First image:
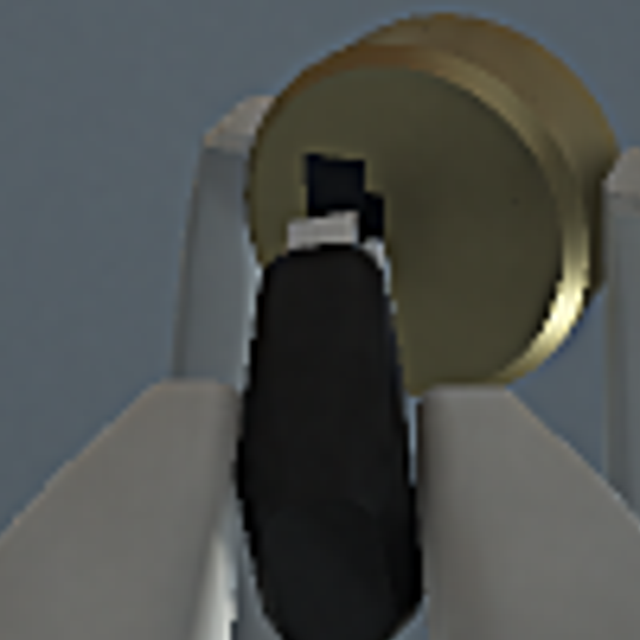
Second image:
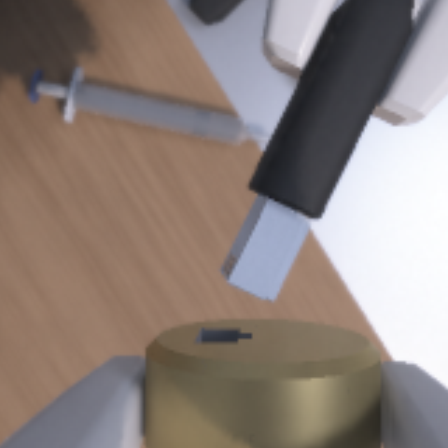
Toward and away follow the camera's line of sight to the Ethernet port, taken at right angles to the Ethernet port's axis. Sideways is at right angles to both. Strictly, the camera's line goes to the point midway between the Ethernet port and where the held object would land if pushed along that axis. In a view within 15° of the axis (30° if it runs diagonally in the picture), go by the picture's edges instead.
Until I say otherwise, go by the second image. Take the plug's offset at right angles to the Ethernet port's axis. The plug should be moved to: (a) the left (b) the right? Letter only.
a

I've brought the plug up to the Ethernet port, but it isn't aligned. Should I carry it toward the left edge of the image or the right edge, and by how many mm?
The left edge, 4 mm

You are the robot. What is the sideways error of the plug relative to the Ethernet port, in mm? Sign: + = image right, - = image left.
+4 mm

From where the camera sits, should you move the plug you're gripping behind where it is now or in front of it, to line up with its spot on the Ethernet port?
Behind

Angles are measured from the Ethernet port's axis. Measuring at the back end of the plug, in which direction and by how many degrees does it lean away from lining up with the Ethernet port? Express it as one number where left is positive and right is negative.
-25.6°
